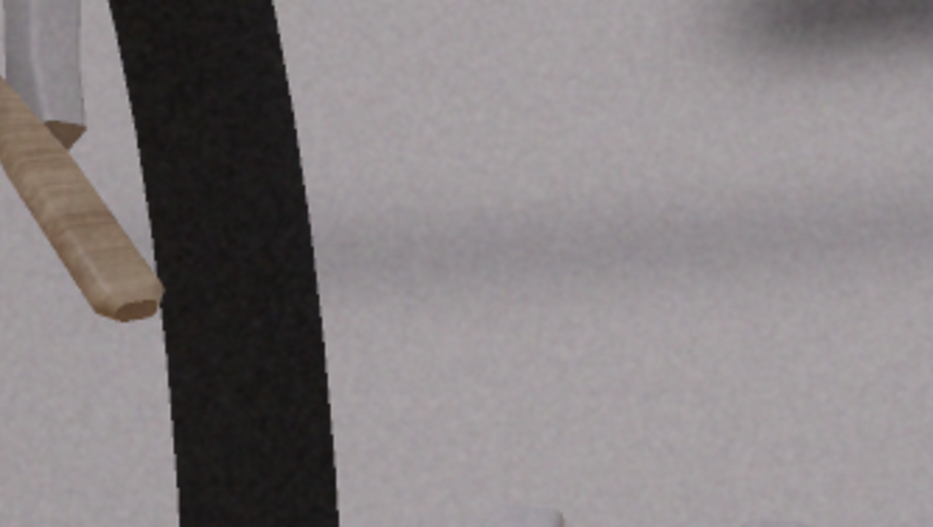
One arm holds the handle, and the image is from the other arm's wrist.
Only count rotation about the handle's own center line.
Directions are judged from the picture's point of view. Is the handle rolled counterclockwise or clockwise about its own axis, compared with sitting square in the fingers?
counterclockwise
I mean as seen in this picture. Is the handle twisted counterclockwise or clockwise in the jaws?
counterclockwise
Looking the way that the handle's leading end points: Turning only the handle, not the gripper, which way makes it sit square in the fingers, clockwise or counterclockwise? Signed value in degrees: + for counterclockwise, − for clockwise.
15.5
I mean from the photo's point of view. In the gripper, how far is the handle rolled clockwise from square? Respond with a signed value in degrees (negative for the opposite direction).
-15.5
